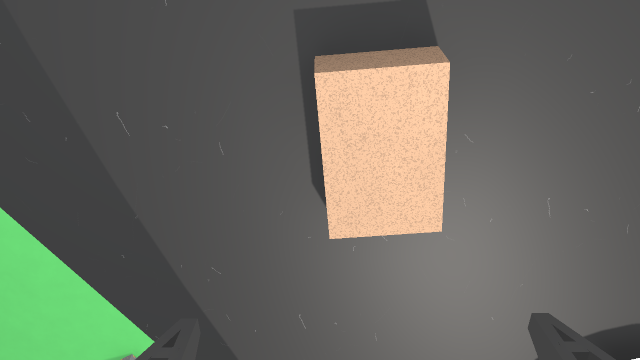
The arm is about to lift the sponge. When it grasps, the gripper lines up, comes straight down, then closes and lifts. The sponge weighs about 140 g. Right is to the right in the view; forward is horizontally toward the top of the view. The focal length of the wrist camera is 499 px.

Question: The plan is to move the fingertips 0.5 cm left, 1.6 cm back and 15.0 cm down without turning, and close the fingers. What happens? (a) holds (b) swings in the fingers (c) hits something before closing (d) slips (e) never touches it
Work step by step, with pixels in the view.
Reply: Open fingertips: (249, 140) and (415, 137)
Their height above the table: 0.9 cm
Way in: a finger hits the sponge at (429, 157).
Answer: c
